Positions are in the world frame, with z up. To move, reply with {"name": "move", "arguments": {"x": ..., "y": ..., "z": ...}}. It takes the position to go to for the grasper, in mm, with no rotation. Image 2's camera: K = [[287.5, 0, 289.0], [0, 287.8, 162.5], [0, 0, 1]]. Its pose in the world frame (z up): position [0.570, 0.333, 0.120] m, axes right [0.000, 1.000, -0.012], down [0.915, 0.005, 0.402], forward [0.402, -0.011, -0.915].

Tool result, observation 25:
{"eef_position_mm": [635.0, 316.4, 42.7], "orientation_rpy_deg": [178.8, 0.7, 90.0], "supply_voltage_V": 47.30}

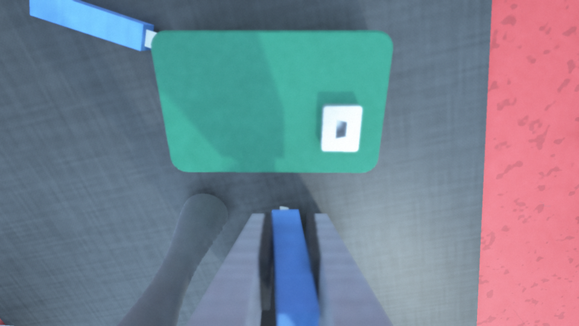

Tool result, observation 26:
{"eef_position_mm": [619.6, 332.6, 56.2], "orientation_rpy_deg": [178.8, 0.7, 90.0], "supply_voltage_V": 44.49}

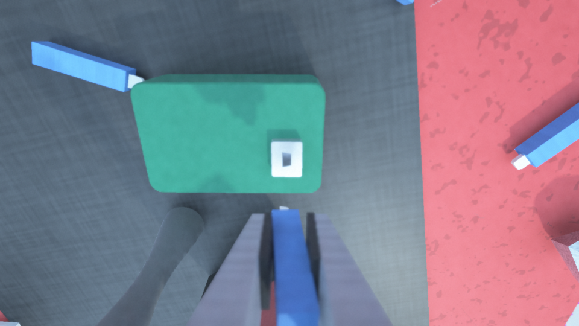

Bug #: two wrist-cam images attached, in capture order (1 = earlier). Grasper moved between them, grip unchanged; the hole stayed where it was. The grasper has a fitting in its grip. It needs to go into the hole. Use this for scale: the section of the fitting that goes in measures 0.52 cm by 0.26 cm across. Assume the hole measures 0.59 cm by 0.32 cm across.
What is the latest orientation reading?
[178.8, 0.7, 90.0]

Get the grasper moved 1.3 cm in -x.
{"name": "move", "arguments": {"x": 606.6, "y": 332.6, "z": 56.2}}

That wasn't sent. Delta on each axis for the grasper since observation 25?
[-15.4, 16.2, 13.5]

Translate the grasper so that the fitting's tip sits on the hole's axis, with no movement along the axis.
{"name": "move", "arguments": {"x": 610.2, "y": 333.2, "z": 56.2}}
